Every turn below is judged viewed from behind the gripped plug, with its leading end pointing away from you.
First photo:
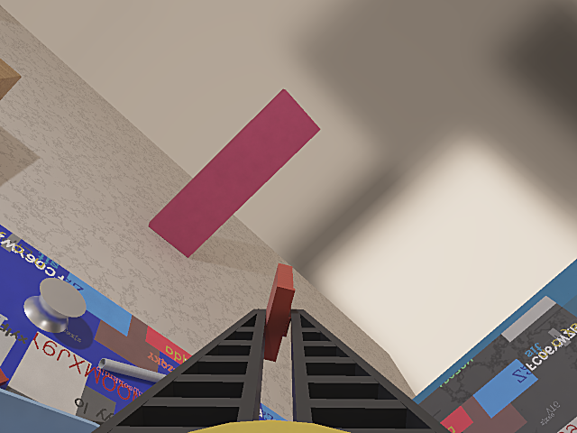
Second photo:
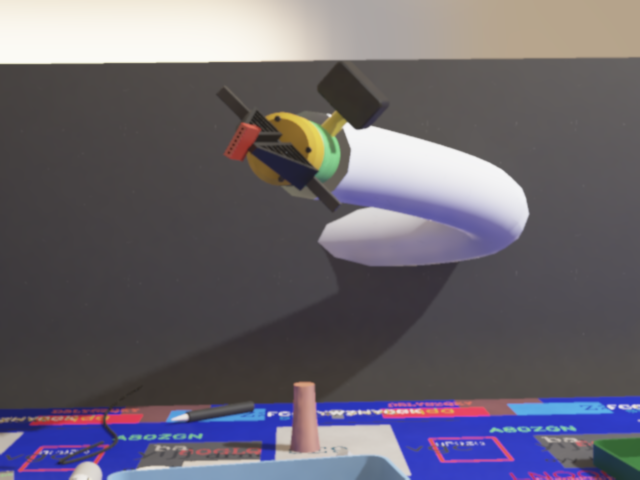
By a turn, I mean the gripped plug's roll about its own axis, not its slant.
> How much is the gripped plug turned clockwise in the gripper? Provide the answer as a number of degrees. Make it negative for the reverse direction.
+13

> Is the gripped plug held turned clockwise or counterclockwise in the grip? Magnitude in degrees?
Clockwise, 13°
